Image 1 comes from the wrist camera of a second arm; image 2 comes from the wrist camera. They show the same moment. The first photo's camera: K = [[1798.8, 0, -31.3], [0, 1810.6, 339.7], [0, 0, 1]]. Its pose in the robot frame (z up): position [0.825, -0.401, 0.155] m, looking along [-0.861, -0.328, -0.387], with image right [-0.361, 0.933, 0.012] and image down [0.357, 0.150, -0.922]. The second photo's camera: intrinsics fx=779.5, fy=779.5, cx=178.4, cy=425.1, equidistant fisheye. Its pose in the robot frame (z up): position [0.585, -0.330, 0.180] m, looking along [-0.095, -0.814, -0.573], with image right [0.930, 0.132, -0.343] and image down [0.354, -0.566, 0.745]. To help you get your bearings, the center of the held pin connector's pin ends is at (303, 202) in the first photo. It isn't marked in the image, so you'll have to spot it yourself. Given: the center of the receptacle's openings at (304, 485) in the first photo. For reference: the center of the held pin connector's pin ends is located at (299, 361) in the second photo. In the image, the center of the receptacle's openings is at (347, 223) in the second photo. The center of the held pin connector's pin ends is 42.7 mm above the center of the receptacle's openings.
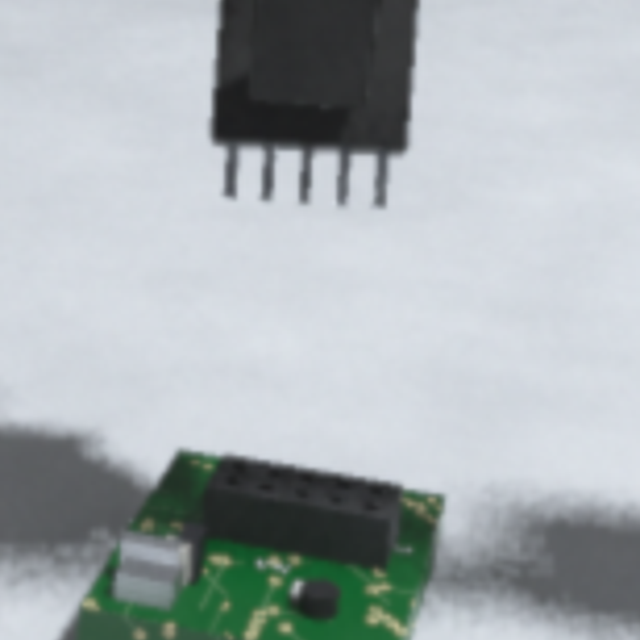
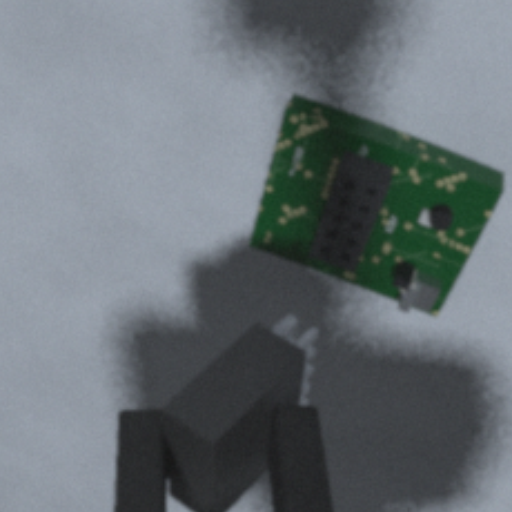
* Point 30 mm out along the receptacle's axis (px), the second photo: (319, 306)

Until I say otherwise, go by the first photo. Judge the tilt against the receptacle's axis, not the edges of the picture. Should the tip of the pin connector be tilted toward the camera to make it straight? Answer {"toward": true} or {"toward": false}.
{"toward": false}

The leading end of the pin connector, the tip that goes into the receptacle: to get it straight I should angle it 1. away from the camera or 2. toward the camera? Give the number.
1
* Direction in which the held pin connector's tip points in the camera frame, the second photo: [0.65, -0.62, 0.44]

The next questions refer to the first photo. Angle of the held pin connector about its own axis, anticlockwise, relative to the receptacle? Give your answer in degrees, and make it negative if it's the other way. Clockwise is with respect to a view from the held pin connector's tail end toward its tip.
10

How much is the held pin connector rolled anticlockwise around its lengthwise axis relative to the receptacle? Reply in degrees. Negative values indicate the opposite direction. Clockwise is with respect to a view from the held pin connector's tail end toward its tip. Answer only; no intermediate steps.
10
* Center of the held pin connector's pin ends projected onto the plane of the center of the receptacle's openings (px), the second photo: (343, 235)
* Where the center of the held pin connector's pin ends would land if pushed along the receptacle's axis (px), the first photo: (279, 481)
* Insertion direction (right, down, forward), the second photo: [0.34, -0.74, 0.57]
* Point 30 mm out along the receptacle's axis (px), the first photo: (322, 293)
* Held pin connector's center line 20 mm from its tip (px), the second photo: (236, 424)
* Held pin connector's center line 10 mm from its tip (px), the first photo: (309, 129)
